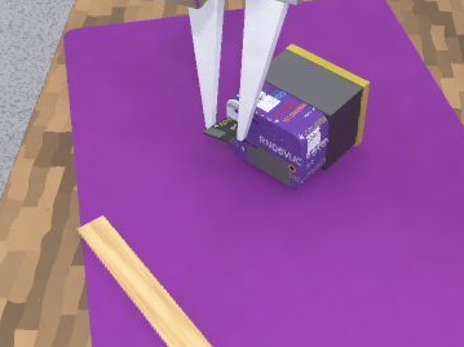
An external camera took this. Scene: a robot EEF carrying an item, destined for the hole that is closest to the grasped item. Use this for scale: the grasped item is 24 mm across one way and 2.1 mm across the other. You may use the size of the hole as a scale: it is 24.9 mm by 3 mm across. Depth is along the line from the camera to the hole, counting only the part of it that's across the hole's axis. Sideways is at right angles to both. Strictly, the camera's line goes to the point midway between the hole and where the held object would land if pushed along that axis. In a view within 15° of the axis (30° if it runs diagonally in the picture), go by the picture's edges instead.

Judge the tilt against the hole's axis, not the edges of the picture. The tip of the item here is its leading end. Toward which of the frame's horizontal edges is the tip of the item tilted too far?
Toward the bottom edge
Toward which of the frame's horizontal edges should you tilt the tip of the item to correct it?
Toward the top edge
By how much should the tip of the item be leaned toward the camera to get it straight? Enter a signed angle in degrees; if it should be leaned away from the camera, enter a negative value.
16°
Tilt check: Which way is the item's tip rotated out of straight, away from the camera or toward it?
The tip is rotated 16° away from the camera.
